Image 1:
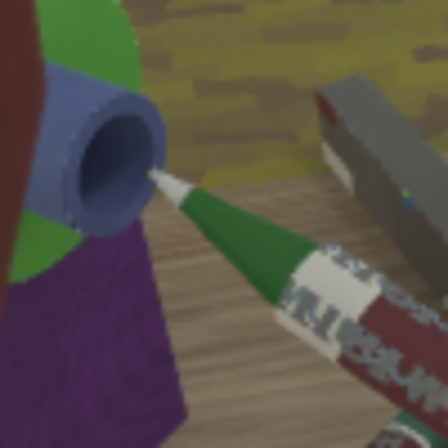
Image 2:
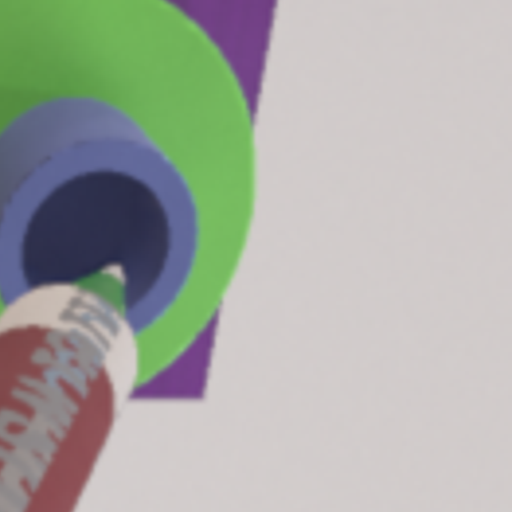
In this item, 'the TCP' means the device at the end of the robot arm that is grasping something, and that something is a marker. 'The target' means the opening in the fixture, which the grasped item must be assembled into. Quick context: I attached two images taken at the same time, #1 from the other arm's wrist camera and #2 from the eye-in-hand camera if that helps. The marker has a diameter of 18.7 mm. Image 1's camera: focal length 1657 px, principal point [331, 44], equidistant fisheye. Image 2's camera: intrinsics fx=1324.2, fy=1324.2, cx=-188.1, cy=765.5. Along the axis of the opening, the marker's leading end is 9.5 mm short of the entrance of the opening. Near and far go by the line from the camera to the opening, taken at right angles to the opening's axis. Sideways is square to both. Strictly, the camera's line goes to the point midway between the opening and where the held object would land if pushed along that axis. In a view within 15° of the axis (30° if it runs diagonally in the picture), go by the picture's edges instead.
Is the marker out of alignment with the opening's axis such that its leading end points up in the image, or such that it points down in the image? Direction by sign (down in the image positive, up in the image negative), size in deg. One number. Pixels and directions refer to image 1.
-13
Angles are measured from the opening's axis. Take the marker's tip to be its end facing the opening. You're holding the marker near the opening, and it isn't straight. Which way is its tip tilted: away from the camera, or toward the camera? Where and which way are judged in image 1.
toward
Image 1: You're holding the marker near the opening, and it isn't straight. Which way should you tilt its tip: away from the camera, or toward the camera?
away
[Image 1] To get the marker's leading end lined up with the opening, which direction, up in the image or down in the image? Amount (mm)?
1.4 mm down
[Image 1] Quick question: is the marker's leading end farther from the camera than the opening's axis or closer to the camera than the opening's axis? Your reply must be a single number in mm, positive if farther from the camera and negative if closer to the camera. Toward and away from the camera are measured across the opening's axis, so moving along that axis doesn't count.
-0.6
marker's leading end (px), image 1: [151, 172]
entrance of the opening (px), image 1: [116, 166]
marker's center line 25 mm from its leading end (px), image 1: [248, 241]
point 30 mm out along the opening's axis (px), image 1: [229, 210]
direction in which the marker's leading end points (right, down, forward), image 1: [-0.79, -0.51, 0.33]
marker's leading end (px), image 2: [115, 272]
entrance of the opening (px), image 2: [95, 249]
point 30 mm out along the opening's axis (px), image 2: [133, 314]
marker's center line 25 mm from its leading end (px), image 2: [82, 326]
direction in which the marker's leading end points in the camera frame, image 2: [0.35, -0.57, 0.75]
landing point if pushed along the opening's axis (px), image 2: [103, 253]
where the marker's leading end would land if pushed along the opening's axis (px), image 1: [117, 159]
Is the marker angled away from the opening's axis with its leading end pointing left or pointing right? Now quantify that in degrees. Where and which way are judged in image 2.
16° right
